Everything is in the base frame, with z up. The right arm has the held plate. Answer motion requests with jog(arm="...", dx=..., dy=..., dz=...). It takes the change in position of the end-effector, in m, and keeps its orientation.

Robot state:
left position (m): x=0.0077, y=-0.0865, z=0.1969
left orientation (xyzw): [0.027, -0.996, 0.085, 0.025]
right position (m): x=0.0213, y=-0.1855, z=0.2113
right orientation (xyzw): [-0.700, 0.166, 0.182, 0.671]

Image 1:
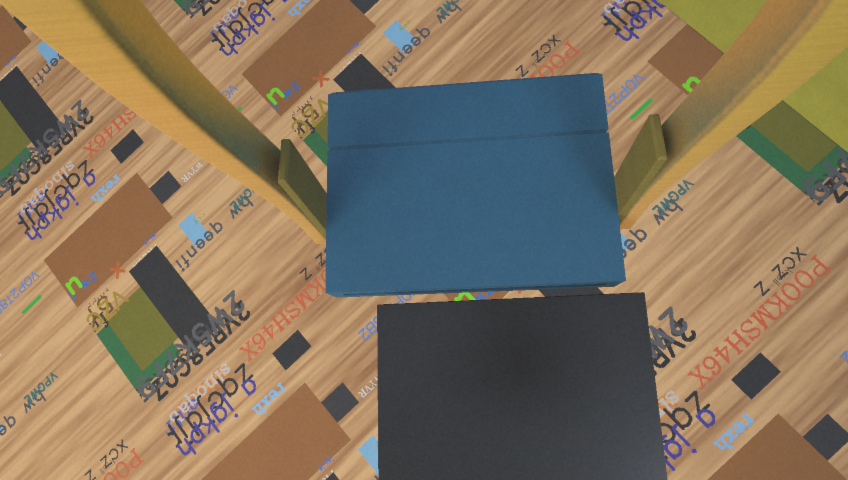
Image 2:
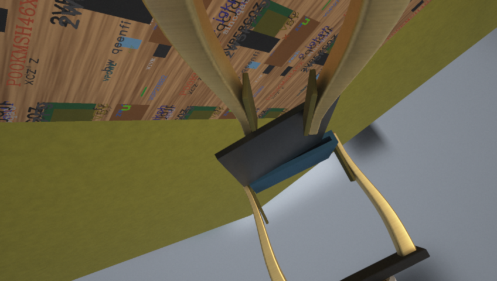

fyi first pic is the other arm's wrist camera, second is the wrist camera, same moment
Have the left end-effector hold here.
jog(arm="left", dx=0.0000, dy=0.0000, dz=0.0000)
